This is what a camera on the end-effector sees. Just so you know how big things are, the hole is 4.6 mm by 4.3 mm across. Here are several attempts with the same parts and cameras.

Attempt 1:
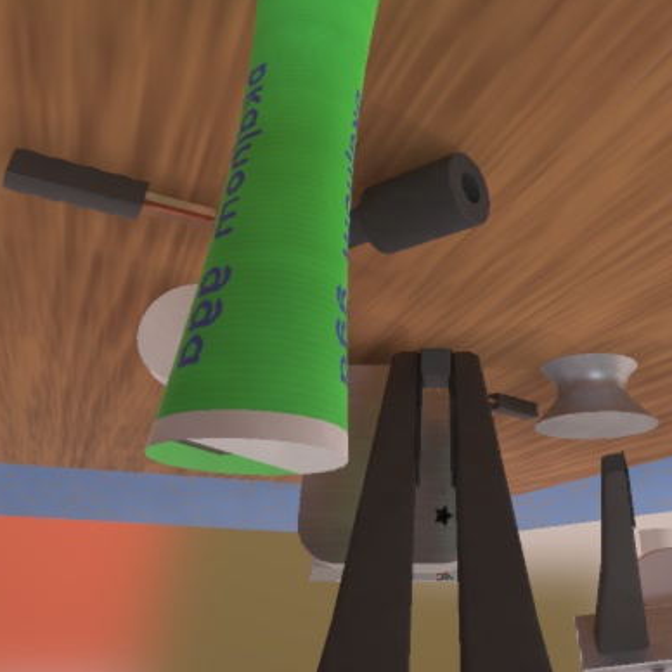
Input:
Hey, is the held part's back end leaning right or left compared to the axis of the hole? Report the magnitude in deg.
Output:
0 degrees
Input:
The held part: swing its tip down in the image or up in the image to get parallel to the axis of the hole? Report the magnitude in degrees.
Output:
down, 7 degrees
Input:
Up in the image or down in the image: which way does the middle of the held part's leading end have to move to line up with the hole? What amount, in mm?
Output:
down, 28.7 mm
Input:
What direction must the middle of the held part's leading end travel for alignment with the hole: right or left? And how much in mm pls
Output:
right, 1.8 mm
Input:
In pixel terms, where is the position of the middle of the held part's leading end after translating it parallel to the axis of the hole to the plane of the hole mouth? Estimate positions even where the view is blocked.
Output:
(435, 397)
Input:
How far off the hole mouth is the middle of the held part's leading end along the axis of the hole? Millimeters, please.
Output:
Unclear when looking along the axis: about 5 to 25 mm. A side view would settle it.

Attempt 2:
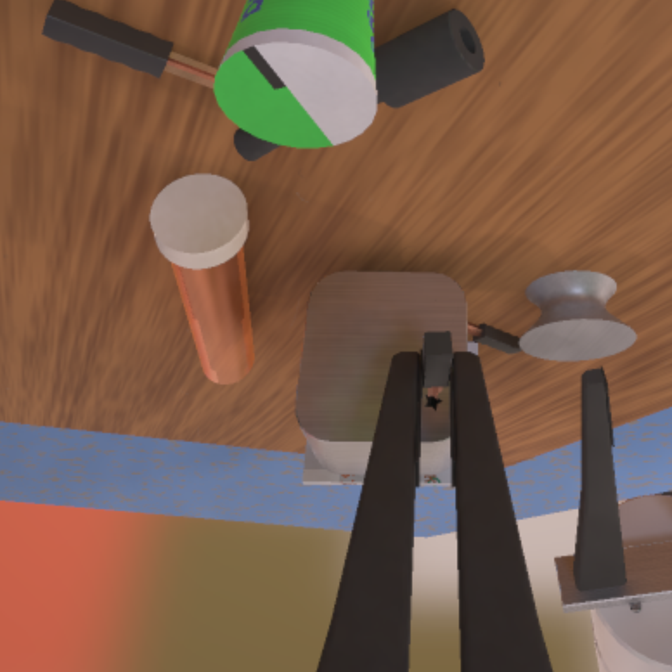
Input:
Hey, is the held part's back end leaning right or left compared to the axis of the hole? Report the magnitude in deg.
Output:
0 degrees
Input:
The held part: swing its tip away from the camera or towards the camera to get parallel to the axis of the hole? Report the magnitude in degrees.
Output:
0 degrees
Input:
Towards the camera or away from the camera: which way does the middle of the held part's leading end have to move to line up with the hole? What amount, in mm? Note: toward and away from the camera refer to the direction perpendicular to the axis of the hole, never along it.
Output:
0.0 mm
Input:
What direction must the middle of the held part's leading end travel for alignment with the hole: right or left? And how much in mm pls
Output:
0.0 mm
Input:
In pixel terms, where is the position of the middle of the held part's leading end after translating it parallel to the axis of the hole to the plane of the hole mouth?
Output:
(433, 400)
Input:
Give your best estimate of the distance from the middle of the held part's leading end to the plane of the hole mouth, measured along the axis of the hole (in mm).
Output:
7.7 mm

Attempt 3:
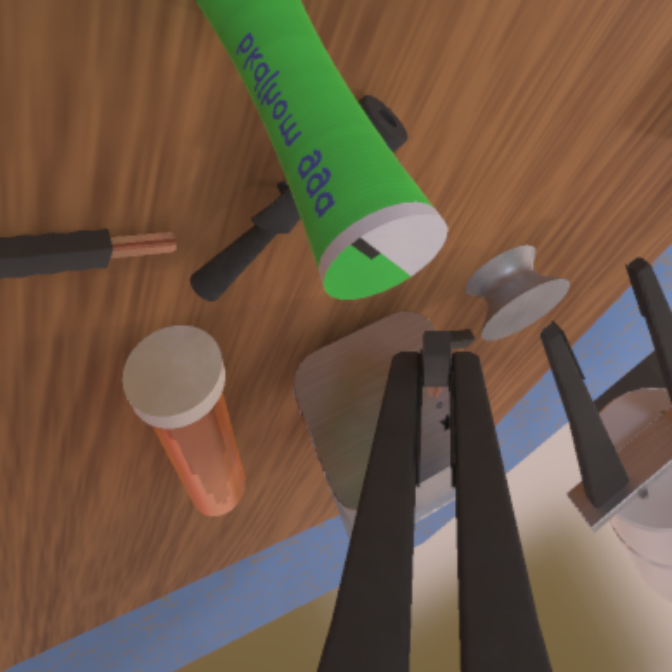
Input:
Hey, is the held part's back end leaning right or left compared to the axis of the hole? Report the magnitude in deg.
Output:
right, 1 degree
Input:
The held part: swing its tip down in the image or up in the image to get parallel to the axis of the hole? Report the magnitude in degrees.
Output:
0 degrees
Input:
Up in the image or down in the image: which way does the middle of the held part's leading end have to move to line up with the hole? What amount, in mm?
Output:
down, 0.6 mm
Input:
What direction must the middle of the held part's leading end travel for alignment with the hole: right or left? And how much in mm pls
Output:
right, 4.2 mm
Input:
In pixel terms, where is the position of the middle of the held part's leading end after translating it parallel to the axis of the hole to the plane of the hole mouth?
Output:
(433, 420)
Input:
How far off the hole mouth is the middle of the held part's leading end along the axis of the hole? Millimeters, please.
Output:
Unclear when looking along the axis: about 18 to 40 mm. A side view would settle it.
